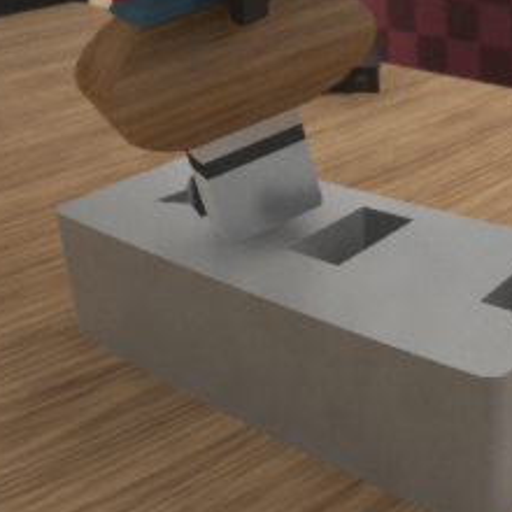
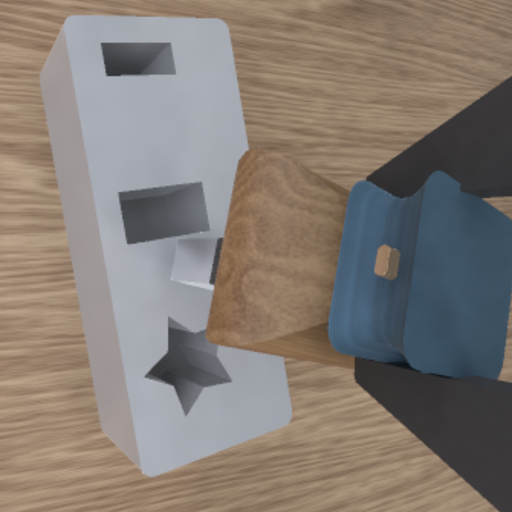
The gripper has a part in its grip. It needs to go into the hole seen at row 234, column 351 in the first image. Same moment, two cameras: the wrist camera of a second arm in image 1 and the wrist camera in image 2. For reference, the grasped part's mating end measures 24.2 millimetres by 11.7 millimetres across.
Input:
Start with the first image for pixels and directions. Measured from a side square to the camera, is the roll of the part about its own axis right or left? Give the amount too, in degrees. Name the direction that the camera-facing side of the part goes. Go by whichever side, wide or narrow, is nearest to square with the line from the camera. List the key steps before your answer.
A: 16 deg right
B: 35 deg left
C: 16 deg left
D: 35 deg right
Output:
Across its tip, its midline runs from (222, 237) to (310, 198)
Square to the camera, that would run from (220, 231) to (315, 202)
So it's rolled about 16° right
Answer: A
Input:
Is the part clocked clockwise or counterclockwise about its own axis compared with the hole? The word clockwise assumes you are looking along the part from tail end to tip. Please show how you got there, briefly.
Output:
Across its tip, its midline runs from (222, 237) to (310, 198)
Matched to the hole, that would run from (233, 242) to (299, 193)
So it's rolled about 23° clockwise
Answer: Clockwise
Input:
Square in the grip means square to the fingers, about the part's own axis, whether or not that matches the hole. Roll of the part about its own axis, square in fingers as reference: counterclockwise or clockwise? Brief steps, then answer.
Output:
Across its tip, its midline runs from (222, 237) to (310, 198)
Square in the fingers, that would run from (226, 239) to (306, 195)
So it's rolled about 10° clockwise
Answer: Clockwise
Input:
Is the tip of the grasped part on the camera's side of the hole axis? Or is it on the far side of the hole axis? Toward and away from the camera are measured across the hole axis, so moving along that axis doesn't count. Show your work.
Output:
The first image: tip at (267, 217), hole at (351, 234)
The second image: tip at (204, 268), hole at (165, 212)
Let g be the gap along the axis, d the offset away from the first image's camera, and s the offset to the right in the first image
s ≈ -18.7 mm
In the first image it looks 4.9 mm out along the axis: 0.91 g + 0.42 d + 0.02 s = 4.9
In the second image it looks 6.5 mm out along the axis: 0.45 g - 0.71 d - 0.54 s = 6.5
Solving: g = 2.7 mm, d = 6.8 mm
Answer: Far side
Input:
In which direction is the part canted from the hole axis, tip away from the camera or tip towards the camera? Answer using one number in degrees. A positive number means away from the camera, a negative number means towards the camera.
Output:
+4
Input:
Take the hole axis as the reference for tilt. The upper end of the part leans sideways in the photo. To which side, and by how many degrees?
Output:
Left, 10°
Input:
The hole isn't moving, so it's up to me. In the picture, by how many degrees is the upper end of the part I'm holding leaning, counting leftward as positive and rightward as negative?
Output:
10°
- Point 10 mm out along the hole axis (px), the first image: (348, 193)
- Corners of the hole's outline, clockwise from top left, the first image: (285, 248), (363, 206), (414, 219), (338, 265)
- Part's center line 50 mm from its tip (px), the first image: (206, 13)
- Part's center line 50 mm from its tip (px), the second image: (367, 278)
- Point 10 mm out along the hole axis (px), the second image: (181, 207)
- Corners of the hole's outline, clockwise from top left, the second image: (117, 192), (201, 181), (210, 230), (127, 245)
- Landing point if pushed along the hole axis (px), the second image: (199, 268)
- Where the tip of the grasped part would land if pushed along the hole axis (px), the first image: (268, 228)
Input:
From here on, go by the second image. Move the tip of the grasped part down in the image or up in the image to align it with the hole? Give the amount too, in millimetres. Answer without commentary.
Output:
Up, 18.0 mm
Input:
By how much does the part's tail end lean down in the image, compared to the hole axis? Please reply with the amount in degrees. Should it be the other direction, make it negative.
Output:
+4
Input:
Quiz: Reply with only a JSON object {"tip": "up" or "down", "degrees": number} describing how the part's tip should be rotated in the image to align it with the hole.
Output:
{"tip": "down", "degrees": 4}
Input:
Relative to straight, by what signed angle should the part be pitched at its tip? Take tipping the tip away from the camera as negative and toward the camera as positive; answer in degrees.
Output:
-10°
